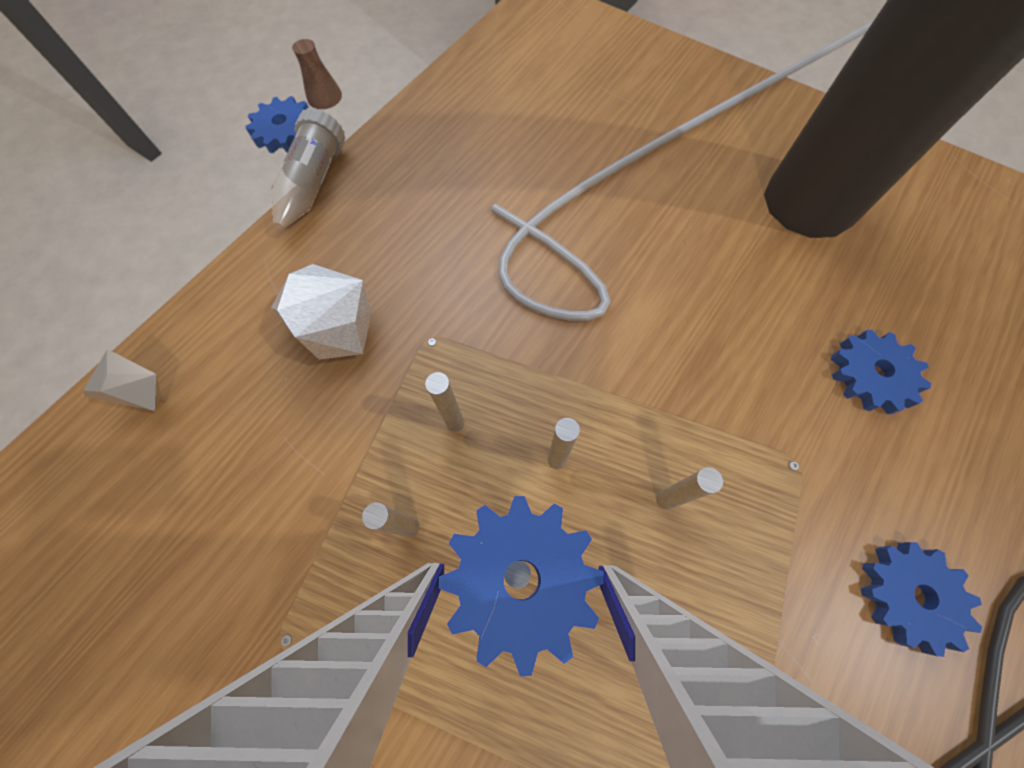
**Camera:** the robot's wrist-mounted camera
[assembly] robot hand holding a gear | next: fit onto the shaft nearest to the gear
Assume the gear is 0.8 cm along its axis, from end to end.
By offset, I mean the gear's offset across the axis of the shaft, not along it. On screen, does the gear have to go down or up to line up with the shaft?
Up
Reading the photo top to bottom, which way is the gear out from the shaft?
Toward the bottom
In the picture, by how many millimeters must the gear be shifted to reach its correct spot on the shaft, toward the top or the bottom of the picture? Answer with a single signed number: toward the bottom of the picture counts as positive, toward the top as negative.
-1.1 mm
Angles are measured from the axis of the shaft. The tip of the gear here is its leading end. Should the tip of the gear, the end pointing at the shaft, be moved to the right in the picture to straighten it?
Yes
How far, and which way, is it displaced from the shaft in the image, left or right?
1.1 mm right
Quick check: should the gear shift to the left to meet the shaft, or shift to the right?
It should shift to the left.
